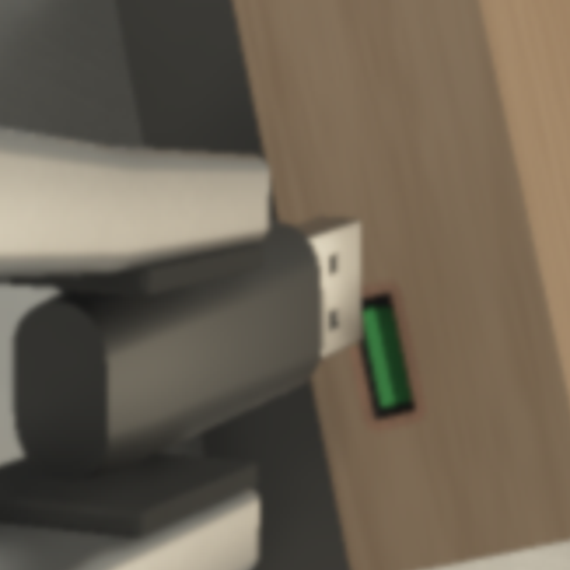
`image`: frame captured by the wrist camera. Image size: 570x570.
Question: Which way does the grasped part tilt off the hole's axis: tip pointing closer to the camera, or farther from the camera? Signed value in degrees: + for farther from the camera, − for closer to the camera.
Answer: -6
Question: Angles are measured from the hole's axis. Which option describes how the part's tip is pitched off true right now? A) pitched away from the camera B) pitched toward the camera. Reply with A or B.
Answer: B
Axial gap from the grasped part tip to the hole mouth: 10 mm
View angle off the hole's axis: 23 deg
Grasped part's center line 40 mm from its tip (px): [103, 373]
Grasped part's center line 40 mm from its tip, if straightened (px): [137, 292]
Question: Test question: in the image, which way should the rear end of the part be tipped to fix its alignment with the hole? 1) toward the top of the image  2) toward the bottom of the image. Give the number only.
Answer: 1
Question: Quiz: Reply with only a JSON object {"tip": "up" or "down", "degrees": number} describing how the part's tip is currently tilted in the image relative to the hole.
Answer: {"tip": "up", "degrees": 9}
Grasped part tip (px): [341, 278]
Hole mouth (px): [383, 356]
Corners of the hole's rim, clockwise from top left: [348, 300], [391, 290], [417, 411], [374, 421]
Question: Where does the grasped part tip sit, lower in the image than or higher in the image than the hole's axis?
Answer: Higher
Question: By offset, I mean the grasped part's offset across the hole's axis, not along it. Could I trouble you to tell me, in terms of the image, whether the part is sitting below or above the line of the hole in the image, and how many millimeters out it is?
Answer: Above, 8 mm
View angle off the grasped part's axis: 31 deg
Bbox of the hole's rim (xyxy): [348, 290, 417, 421]
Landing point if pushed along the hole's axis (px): [381, 275]
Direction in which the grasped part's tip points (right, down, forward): [0.42, -0.08, 0.91]
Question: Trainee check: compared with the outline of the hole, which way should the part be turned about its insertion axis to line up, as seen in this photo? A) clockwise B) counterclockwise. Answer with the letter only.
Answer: B
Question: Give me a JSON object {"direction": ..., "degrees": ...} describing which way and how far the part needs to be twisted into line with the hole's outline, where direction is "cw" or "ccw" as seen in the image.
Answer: {"direction": "ccw", "degrees": 17}
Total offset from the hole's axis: 8 mm
